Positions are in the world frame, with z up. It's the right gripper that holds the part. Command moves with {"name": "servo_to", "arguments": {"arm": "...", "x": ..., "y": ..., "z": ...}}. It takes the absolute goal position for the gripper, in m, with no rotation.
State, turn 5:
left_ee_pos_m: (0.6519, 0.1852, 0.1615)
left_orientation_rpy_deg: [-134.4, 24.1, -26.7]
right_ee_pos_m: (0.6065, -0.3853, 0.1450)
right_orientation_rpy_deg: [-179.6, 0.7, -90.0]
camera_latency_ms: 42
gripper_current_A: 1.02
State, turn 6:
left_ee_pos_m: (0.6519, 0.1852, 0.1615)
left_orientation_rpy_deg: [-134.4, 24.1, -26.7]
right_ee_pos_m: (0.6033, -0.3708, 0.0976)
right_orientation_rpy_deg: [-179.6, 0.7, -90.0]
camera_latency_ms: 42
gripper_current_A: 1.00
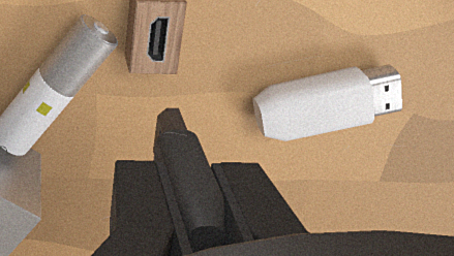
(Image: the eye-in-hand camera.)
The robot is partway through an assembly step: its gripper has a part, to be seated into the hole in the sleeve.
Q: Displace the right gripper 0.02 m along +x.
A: {"name": "servo_to", "arguments": {"arm": "right", "x": 0.6233, "y": -0.3708, "z": 0.0976}}

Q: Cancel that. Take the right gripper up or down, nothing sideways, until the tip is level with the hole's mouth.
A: {"name": "servo_to", "arguments": {"arm": "right", "x": 0.6033, "y": -0.3708, "z": 0.0547}}
